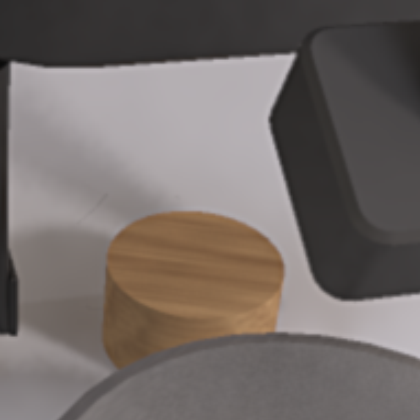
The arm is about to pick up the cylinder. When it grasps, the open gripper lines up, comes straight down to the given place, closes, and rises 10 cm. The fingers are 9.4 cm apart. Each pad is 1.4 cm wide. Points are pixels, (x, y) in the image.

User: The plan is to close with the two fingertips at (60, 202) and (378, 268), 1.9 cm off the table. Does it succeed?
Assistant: No.
